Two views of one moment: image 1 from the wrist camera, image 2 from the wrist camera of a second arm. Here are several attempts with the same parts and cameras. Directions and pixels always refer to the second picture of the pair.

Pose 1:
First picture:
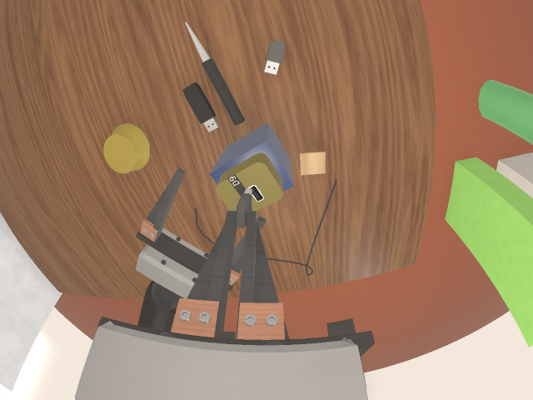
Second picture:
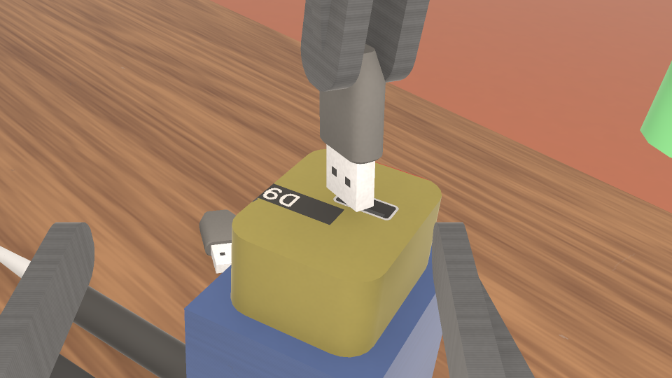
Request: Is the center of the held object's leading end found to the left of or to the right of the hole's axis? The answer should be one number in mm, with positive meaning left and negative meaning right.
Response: 3.7

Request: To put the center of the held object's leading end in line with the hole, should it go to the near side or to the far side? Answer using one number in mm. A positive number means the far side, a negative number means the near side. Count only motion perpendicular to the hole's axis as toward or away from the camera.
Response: 3.1

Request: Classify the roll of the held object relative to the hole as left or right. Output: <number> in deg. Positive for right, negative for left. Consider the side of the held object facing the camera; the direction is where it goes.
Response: -31

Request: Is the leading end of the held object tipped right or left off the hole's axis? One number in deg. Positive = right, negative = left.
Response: 5

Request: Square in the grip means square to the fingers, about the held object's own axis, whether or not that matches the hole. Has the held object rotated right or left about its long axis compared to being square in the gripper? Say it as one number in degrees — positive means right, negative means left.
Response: 0

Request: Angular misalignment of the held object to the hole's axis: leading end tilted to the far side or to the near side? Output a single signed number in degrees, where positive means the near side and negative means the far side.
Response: 2
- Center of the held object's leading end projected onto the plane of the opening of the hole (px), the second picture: [348, 209]
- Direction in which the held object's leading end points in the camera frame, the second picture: [0.00, 0.86, 0.51]
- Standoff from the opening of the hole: 3.3 mm

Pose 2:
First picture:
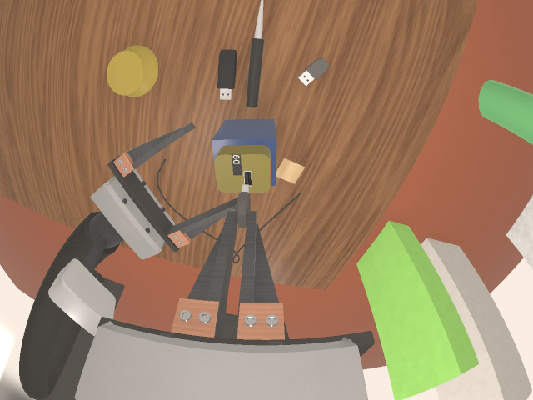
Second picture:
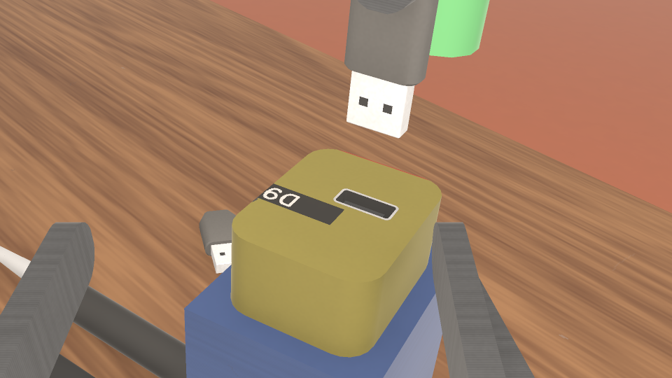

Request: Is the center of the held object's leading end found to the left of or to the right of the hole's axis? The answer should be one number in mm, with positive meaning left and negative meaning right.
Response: 0.0

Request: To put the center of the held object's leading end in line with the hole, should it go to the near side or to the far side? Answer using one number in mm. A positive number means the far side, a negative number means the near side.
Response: 0.0

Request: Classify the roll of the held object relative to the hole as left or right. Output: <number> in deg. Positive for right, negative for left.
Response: 0

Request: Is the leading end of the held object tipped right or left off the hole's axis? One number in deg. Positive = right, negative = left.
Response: 0

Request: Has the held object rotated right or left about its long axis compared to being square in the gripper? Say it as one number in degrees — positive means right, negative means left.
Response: 0

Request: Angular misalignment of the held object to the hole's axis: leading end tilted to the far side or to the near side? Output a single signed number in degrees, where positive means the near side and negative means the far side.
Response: 0
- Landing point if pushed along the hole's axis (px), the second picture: [365, 204]
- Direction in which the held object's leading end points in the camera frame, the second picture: [-0.09, 0.84, 0.54]
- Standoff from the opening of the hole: 19.3 mm
